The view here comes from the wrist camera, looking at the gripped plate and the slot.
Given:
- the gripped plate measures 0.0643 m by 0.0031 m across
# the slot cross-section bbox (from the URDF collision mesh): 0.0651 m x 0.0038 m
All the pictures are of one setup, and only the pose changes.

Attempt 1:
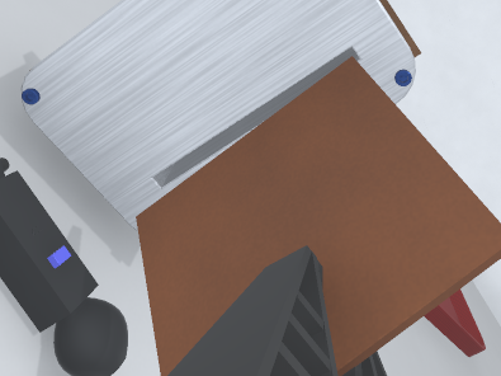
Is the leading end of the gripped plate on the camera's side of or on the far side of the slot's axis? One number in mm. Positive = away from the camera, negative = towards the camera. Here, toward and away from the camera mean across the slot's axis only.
0
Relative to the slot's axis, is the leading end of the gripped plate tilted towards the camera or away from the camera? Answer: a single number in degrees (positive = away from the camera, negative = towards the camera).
-8
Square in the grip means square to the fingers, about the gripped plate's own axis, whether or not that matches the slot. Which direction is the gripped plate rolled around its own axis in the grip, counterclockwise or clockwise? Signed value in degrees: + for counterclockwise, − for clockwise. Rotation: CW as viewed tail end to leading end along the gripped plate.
+3
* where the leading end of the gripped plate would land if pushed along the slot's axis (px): (252, 121)

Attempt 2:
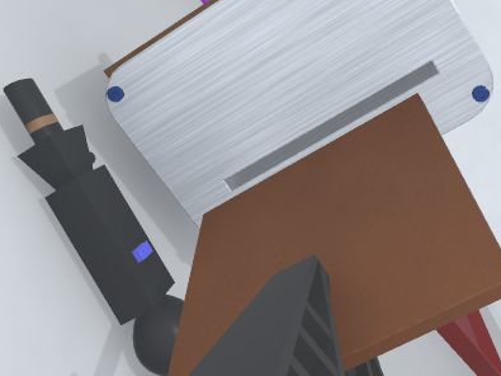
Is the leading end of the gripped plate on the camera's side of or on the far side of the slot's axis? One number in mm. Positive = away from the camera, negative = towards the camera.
+6
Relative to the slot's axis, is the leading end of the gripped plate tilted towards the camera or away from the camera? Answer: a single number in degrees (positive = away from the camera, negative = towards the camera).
-8
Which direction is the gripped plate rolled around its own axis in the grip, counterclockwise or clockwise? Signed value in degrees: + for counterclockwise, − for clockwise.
0
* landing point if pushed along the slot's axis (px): (310, 147)

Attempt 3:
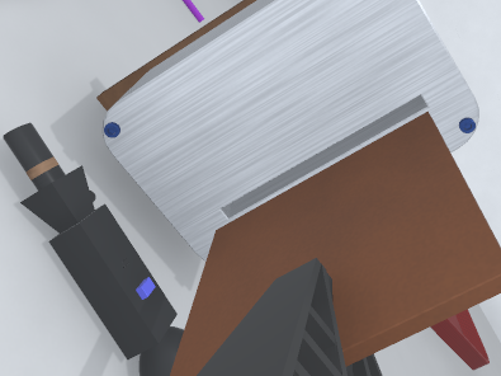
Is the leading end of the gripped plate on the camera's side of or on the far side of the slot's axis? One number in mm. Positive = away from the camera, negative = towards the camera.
0
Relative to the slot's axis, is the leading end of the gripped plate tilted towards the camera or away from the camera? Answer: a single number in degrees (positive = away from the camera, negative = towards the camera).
0
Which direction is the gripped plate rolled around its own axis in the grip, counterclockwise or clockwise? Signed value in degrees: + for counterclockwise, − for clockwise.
0
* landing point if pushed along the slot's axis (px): (320, 160)

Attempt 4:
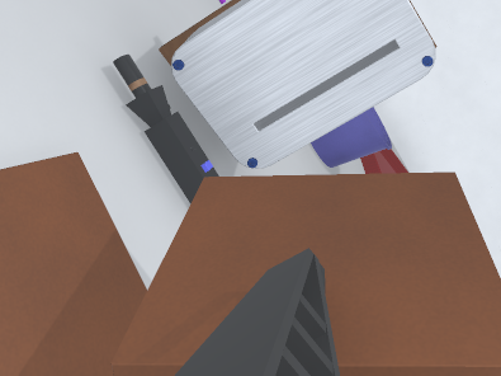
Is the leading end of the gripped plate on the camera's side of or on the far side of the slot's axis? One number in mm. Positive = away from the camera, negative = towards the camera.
0
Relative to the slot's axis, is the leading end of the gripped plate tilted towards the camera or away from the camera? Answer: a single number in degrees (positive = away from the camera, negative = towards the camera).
0
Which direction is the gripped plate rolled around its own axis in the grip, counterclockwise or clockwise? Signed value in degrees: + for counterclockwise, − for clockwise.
-30
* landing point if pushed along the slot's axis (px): (324, 86)

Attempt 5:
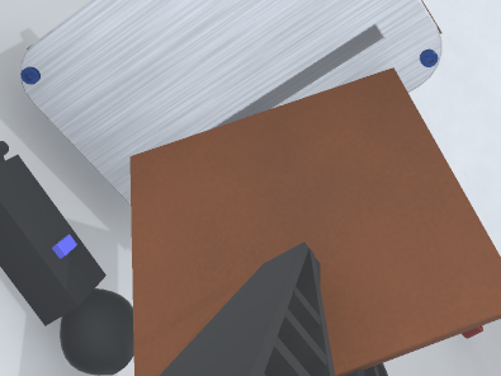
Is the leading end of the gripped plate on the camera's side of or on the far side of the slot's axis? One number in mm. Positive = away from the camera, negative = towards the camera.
0
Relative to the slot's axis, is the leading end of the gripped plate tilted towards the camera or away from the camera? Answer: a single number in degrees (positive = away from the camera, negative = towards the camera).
-20
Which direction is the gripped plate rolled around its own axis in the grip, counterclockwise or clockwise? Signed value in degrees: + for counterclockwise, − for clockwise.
-18
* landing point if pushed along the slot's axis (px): (267, 104)

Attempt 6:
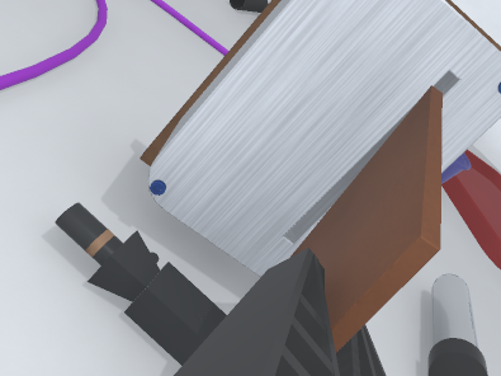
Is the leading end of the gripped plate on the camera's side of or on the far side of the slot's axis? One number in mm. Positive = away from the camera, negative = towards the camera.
+2
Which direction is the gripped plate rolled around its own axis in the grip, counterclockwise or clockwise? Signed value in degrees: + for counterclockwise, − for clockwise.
+26
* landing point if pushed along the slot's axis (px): (357, 169)
